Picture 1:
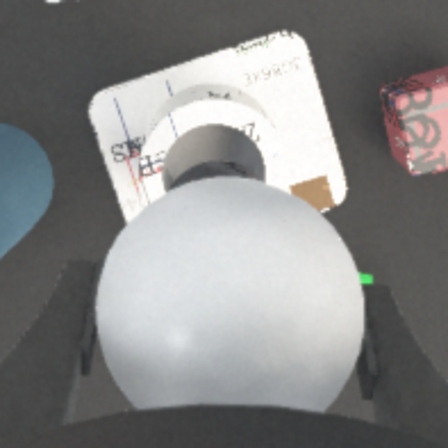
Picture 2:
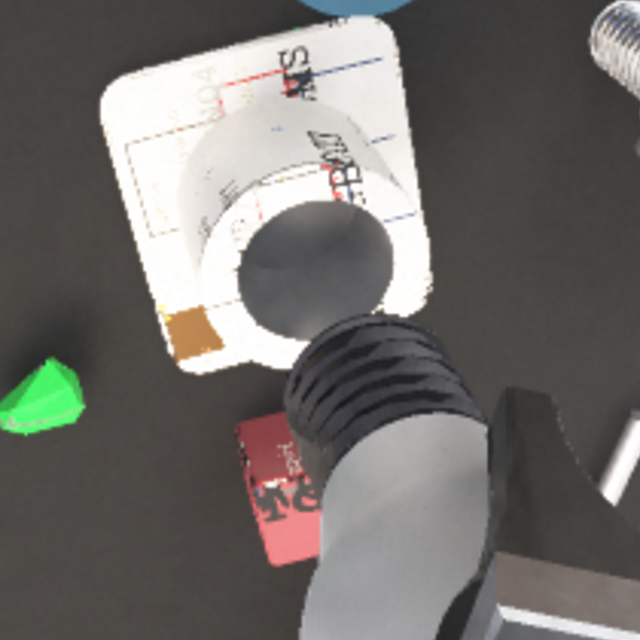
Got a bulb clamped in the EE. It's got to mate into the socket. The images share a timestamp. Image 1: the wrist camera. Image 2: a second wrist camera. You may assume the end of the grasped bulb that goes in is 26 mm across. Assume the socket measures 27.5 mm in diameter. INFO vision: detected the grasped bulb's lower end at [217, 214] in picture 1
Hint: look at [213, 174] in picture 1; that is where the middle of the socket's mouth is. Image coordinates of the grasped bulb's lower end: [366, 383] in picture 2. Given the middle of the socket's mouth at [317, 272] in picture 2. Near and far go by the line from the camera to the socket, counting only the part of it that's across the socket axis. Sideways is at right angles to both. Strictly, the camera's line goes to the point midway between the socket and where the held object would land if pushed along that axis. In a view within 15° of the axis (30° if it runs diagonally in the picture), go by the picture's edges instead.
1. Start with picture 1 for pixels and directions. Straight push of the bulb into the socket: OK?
No. Shift the bulb 0.6 mm toward the top of the picture. Then guide it straight in.
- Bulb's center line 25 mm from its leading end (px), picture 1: [221, 251]
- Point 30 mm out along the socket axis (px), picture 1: [217, 207]
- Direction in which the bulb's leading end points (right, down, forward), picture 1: [0.05, -0.24, 0.97]
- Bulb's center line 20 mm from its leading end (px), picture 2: [404, 466]
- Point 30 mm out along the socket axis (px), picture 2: [363, 369]
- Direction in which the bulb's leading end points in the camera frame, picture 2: [-0.25, -0.58, 0.77]
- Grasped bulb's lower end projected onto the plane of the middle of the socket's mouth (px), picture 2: [313, 271]
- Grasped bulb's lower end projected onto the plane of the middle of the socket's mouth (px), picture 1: [213, 177]
